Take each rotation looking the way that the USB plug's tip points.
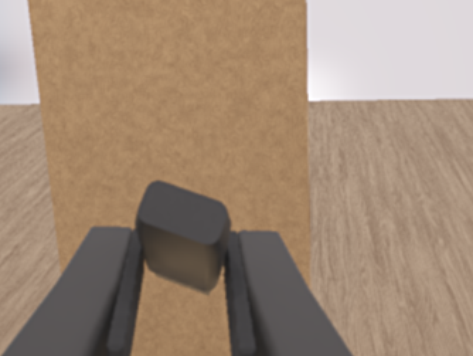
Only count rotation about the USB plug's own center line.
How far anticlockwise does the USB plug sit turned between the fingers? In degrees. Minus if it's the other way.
-18.6
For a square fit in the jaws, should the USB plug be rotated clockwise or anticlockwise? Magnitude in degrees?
18.6 degrees anticlockwise
